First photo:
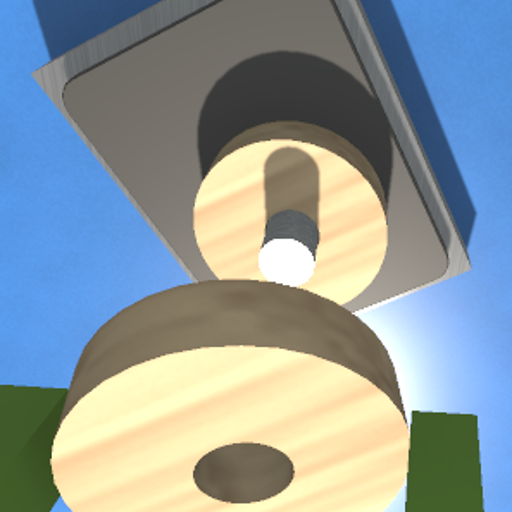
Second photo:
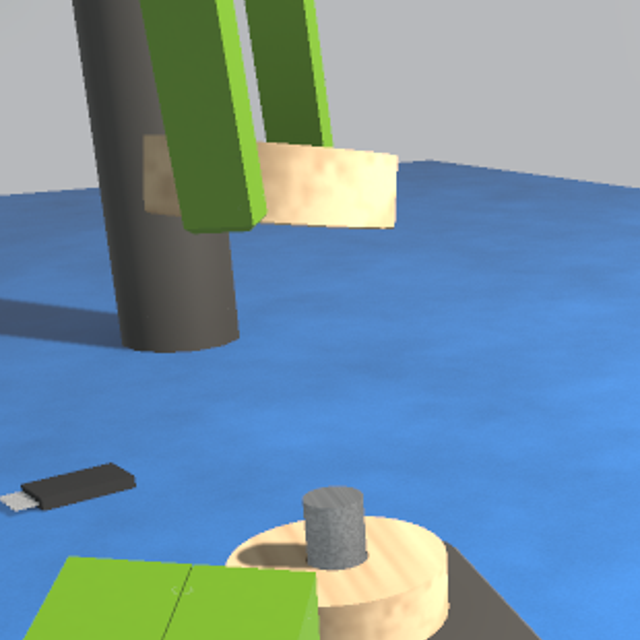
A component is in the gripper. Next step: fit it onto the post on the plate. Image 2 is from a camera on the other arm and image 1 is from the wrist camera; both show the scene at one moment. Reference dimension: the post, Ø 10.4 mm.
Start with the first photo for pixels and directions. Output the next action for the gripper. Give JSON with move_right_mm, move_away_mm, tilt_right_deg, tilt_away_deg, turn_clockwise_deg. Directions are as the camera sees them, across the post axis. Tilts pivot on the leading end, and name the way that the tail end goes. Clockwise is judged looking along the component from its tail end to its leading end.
{"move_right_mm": 1.5, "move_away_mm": 6.2, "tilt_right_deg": -8, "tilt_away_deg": -2, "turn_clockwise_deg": 0}
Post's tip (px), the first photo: (286, 263)
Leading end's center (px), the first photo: (245, 404)
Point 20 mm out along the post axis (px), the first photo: (274, 323)
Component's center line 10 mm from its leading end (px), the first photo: (244, 466)
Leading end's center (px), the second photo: (272, 219)
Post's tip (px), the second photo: (332, 496)
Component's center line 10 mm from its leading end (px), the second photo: (273, 154)
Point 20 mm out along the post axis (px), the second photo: (324, 385)
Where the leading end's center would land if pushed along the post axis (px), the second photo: (297, 496)
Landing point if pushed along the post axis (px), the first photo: (284, 232)

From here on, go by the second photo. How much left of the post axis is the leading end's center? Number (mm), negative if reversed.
6.1

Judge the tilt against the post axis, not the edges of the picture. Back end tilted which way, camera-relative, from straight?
Away from the camera.

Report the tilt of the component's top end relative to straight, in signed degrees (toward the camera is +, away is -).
-6.3°
